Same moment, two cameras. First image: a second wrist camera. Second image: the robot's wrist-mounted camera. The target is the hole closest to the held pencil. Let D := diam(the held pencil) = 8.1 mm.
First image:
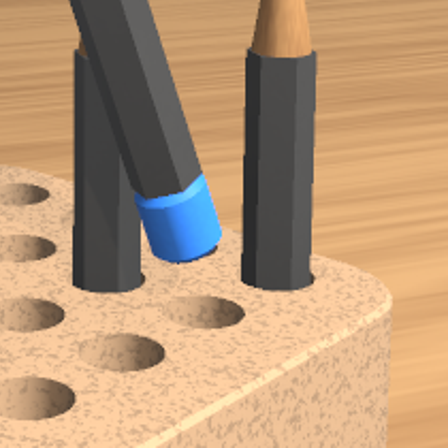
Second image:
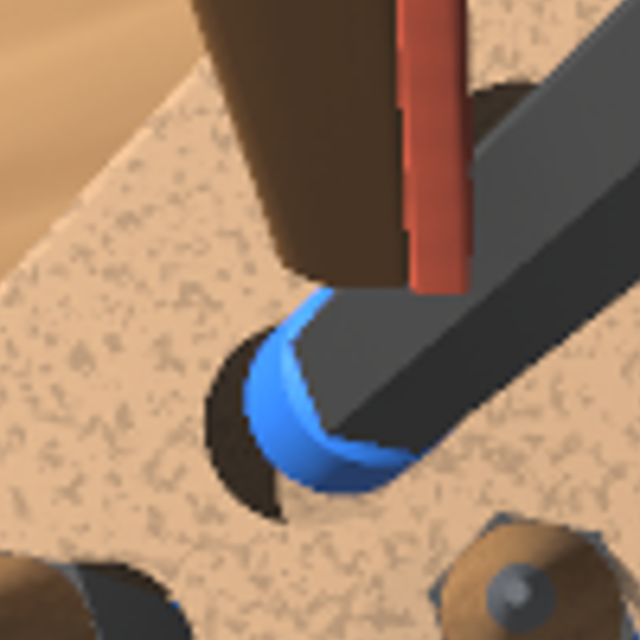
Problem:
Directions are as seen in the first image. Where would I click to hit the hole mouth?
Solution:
[203, 311]

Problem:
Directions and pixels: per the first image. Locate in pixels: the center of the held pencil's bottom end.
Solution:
[188, 248]

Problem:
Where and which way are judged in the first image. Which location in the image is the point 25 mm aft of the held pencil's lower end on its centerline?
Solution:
[123, 48]

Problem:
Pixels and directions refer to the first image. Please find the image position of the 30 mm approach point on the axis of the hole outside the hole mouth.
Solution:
[207, 51]

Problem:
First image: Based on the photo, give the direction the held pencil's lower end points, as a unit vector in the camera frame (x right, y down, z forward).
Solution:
[0.31, 0.91, 0.28]

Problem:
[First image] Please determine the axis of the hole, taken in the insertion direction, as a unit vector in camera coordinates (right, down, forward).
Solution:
[0.00, 0.99, 0.16]

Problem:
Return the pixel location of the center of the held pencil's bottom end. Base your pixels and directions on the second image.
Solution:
[334, 407]

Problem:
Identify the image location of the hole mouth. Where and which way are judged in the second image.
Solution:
[307, 422]

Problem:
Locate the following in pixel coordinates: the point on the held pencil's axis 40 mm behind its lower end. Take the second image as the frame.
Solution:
[607, 165]

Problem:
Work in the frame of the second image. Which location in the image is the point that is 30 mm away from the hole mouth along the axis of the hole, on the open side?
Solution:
[248, 360]

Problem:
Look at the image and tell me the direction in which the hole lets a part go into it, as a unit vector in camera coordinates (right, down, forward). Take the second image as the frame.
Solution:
[0.04, 0.13, 0.99]

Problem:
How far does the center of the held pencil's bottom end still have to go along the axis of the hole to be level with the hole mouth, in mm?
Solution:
7 mm

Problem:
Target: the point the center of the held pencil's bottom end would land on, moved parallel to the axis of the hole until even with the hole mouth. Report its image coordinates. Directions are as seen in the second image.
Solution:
[345, 420]

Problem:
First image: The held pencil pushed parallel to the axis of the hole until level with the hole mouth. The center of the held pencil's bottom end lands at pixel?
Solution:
[187, 311]

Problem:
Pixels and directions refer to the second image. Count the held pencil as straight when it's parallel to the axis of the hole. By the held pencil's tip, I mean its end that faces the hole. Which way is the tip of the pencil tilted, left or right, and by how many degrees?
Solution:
Left, 18 degrees

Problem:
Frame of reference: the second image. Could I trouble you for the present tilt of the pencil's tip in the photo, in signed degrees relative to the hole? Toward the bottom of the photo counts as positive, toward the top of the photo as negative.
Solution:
+8°

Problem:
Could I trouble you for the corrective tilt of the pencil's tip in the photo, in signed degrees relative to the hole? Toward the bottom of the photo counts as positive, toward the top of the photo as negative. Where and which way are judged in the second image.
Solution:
-8°

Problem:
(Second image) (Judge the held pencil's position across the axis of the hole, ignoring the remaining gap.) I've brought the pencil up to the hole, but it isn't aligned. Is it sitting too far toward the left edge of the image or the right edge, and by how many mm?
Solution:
The right edge, 2 mm

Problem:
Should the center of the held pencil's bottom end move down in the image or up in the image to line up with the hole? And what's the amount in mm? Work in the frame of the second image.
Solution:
0 mm
